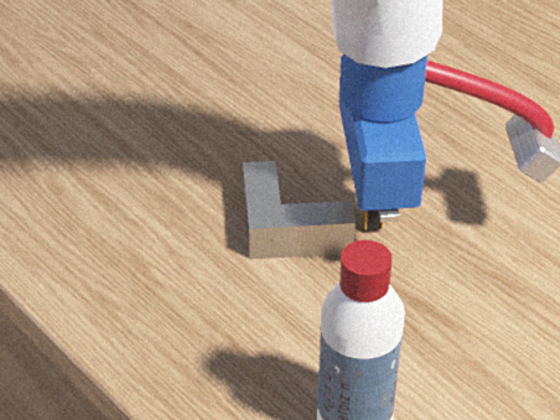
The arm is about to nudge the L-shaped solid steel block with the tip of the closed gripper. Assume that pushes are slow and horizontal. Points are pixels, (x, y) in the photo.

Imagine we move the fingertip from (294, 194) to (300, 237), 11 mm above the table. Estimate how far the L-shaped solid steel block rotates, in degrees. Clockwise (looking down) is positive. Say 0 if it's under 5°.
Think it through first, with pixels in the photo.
In the photo, it goes mostly down.
The center of mass is at (284, 217).
The push's line passes right of the center of mass.
Pushing down, right of the center of mass, turns it clockwise.
Answer: 10
